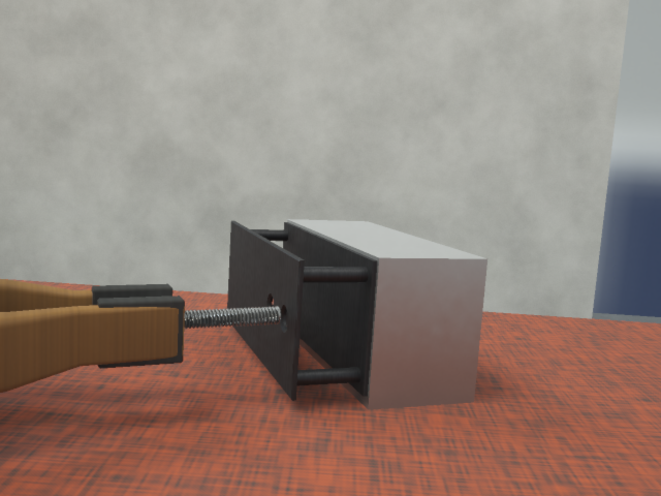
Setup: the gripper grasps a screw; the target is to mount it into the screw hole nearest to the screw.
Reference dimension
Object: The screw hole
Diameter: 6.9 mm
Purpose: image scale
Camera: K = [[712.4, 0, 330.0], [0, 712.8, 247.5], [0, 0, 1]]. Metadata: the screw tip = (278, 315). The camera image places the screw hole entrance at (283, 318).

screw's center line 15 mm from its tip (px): (233, 317)
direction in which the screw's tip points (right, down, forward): [0.92, -0.01, 0.40]
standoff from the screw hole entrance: 1.8 mm
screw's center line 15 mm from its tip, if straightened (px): (233, 316)
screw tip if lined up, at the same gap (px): (278, 318)
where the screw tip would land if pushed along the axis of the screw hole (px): (283, 315)
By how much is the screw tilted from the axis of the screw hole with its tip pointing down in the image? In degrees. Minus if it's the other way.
-1.4
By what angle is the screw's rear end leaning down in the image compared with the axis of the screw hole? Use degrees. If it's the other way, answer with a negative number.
1.4
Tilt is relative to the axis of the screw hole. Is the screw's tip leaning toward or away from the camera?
It's leaning away from the camera.
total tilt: 4.0°
